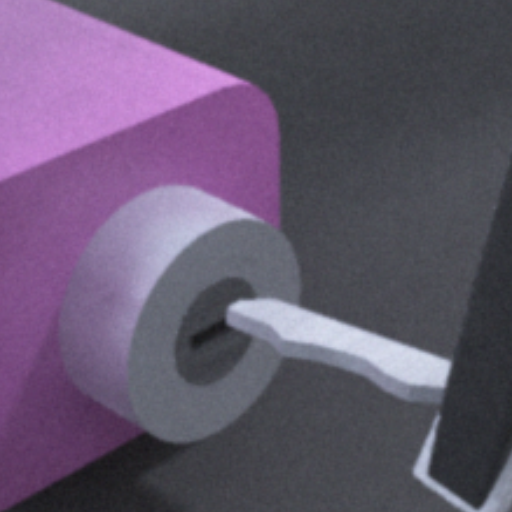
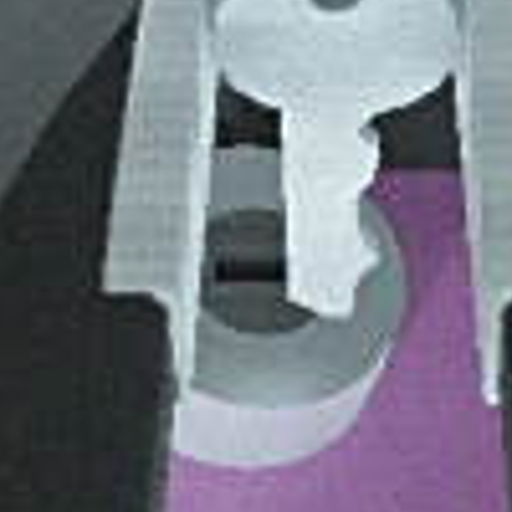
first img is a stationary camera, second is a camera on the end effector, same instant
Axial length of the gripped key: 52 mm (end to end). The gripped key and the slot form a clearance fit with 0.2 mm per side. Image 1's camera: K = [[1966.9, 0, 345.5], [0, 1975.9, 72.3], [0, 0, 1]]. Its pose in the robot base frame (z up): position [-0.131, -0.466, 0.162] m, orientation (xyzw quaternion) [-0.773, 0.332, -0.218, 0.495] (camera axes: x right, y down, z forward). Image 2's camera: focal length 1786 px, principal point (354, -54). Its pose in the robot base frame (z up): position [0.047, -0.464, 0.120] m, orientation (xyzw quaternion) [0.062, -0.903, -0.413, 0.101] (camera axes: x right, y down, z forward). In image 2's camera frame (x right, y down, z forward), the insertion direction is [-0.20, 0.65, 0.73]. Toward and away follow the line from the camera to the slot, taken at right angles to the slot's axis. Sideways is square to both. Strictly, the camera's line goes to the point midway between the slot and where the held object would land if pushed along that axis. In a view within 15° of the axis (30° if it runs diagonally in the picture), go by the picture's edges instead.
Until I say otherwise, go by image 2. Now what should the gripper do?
Swing the gripped key's rear end 10° right and 4° away from the camera, pivoting on its tip. Twist it 7° counterclockwise, as seen from its rear end. Shift the gripped key 8 mm left and 6 mm away from the camera. Then guide it straight in.
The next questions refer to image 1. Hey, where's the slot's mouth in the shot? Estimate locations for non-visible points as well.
(217, 331)
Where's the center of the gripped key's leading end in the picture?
(233, 312)
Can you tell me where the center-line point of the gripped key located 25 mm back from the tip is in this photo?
(413, 377)
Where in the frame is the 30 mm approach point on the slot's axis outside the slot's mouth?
(394, 427)
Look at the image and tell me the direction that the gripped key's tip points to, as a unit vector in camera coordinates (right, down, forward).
[-0.85, -0.24, 0.48]
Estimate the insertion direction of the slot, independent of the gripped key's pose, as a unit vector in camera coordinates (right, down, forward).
[-0.73, -0.29, 0.62]
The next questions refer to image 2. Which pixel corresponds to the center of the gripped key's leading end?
(336, 303)
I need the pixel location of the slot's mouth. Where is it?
(259, 270)
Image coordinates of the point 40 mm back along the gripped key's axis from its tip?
(335, 45)
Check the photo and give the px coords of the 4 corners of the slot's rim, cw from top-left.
(213, 259), (302, 258), (305, 281), (215, 282)
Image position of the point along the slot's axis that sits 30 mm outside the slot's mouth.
(313, 94)
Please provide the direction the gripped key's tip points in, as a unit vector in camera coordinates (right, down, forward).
[-0.01, 0.65, 0.76]
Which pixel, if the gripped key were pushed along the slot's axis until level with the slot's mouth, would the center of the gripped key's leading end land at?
(320, 347)
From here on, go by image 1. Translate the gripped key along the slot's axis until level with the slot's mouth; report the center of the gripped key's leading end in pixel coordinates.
(185, 286)
